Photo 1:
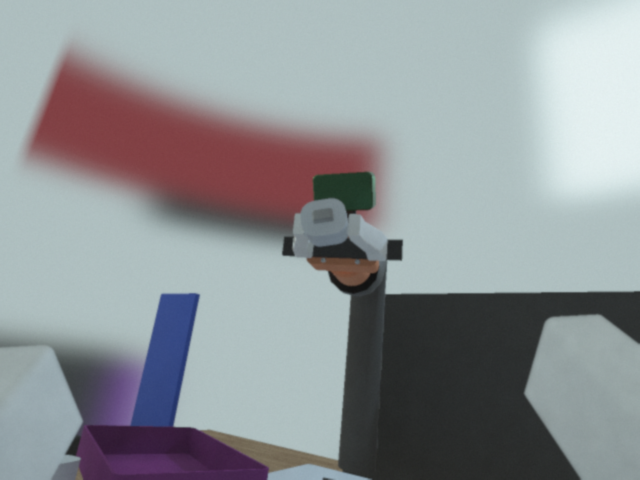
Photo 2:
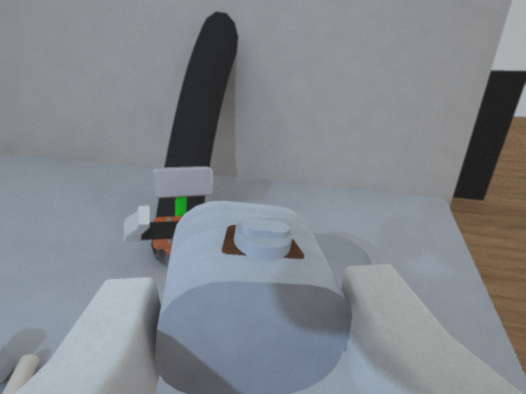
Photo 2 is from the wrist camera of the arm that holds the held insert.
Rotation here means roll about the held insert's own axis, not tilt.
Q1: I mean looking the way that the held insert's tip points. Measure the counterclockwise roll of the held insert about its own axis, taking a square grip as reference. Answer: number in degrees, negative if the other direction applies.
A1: -12
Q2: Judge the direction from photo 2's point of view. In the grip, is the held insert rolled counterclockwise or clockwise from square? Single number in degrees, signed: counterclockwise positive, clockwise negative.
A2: -12
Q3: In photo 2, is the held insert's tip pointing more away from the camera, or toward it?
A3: away
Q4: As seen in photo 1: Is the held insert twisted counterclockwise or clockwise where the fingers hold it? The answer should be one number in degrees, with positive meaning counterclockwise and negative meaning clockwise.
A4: 12
